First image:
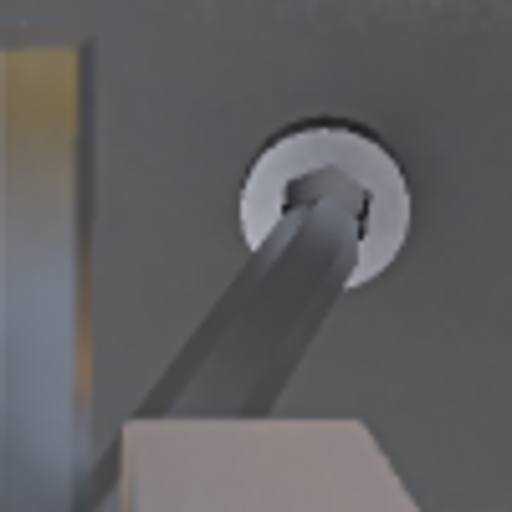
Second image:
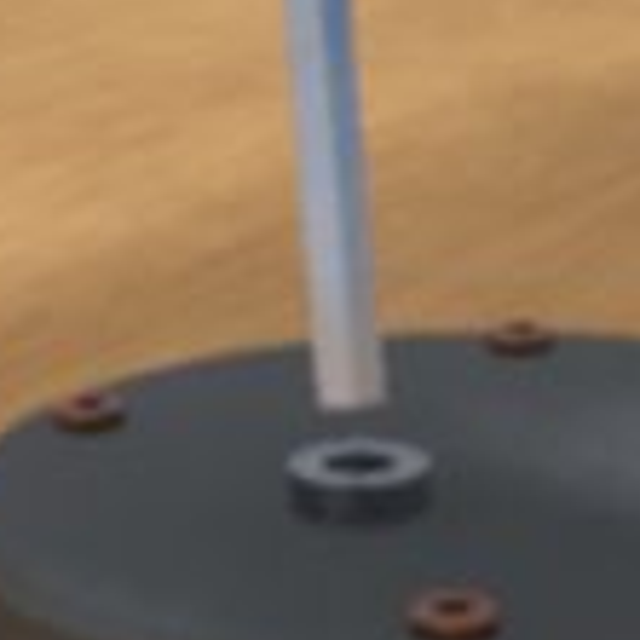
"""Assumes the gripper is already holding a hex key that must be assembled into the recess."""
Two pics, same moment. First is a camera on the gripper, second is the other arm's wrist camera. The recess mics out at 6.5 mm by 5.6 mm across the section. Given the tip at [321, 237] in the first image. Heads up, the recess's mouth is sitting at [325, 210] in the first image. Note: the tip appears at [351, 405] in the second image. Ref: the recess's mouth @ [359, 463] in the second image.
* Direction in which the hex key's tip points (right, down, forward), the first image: [0.26, -0.31, 0.92]
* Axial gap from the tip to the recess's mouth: 5 mm
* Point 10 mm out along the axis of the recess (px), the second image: [357, 338]

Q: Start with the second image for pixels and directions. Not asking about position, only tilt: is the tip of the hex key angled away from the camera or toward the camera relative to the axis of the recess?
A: Toward

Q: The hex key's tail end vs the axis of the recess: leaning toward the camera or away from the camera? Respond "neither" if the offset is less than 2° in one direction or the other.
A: Away
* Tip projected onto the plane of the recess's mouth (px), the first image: [321, 218]
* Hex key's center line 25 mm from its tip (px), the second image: [323, 81]

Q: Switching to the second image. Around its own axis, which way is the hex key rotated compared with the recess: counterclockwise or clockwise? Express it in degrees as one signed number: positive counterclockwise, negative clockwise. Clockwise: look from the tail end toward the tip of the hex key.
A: 6

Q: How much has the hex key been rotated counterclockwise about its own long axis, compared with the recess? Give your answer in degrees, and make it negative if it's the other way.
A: 6

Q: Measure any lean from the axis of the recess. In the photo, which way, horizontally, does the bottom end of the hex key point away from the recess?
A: Right

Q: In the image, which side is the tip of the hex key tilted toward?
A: Right
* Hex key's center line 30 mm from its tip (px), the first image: [231, 372]
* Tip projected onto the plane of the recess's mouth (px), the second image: [352, 463]
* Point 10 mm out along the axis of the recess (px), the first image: [324, 253]

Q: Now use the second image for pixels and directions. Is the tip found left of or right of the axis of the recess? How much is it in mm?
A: Left, 1 mm

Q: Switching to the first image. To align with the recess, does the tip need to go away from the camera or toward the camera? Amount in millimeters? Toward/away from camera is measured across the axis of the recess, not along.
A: Toward, 1 mm

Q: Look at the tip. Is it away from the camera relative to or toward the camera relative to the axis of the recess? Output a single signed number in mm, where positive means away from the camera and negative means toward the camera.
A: 1
